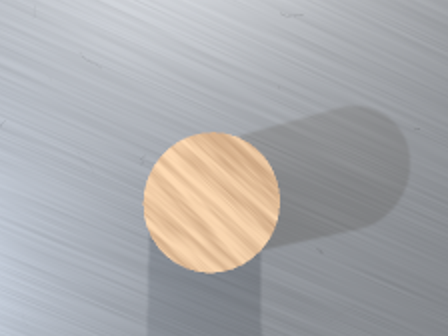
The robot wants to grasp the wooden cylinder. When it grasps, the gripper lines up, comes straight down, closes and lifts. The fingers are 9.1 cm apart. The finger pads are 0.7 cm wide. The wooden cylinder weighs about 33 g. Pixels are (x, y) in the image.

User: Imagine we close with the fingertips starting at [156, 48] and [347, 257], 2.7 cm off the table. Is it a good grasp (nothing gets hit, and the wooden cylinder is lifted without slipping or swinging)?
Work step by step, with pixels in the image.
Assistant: Way in: clear.
The fingers overlap it by 1.2 cm from their tips.
They meet a corner or a slope.
That's too steep for friction to hold.
Answer: No
